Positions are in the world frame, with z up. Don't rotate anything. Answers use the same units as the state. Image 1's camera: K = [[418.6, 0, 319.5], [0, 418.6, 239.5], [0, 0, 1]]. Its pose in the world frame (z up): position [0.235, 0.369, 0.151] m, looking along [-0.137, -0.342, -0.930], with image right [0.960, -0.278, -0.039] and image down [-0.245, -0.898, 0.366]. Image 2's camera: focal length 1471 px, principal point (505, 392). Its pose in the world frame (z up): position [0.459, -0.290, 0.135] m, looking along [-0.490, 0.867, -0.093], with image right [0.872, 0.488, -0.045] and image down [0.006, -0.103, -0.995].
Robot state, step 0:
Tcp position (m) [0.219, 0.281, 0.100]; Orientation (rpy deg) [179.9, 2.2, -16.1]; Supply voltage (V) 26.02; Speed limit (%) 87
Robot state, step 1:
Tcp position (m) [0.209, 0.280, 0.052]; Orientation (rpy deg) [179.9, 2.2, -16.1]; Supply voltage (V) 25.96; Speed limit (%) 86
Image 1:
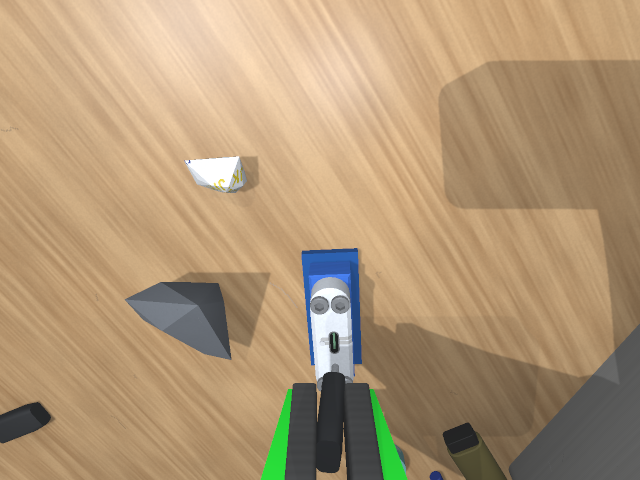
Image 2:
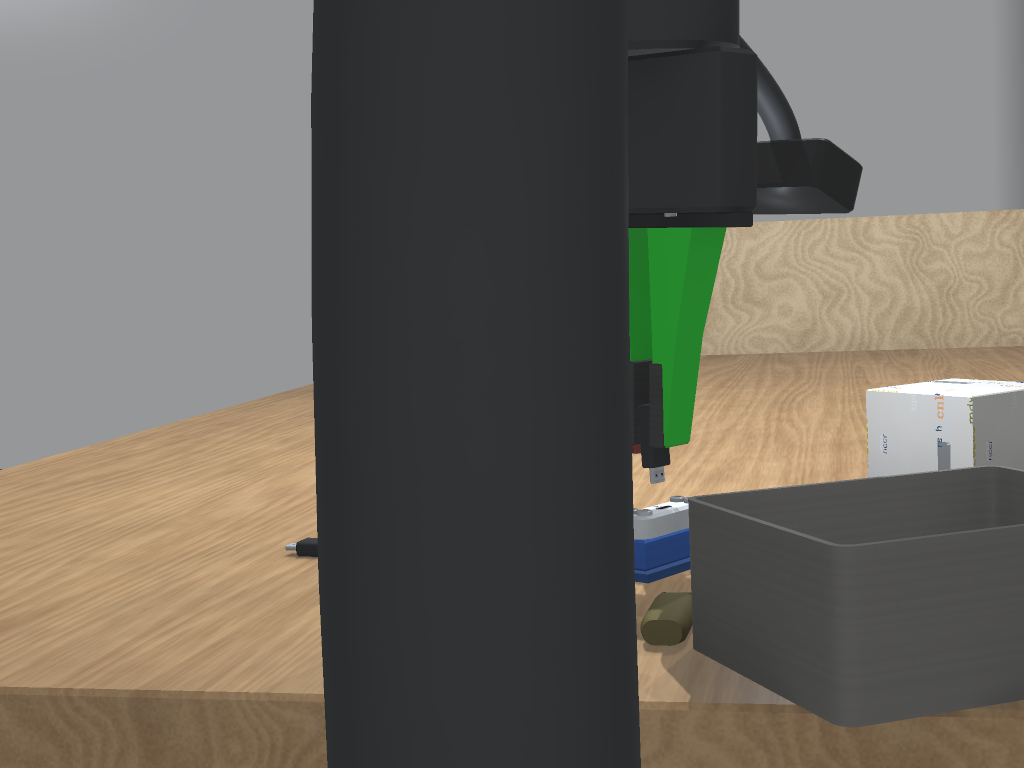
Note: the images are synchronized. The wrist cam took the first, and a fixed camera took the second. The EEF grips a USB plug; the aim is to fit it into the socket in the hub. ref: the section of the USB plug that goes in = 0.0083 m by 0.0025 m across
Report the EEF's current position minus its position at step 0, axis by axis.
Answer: [-0.010, -0.001, -0.048]
